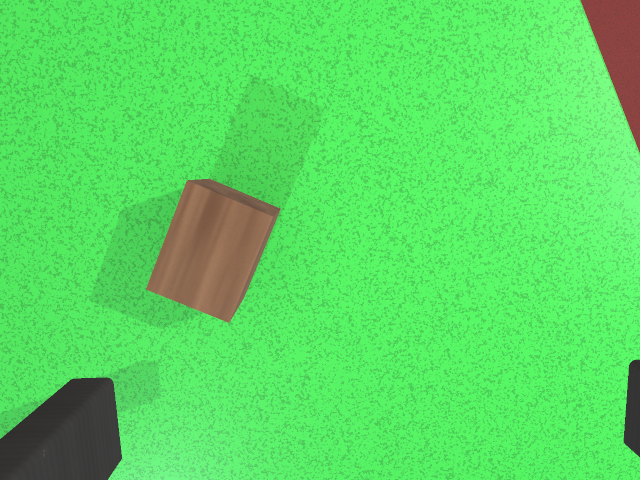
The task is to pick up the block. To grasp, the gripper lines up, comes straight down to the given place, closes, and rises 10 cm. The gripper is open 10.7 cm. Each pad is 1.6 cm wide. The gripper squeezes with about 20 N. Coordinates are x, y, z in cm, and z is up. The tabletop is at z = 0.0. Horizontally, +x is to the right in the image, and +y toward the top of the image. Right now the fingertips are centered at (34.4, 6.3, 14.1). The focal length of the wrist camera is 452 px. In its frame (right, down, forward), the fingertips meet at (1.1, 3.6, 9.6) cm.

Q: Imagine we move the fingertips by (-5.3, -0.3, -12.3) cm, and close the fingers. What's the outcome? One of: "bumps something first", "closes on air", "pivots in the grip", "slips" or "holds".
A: holds

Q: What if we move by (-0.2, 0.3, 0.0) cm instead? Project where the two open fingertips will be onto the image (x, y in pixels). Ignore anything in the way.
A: (110, 404) and (619, 387)

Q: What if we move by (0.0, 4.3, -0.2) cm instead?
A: (110, 217) and (638, 198)
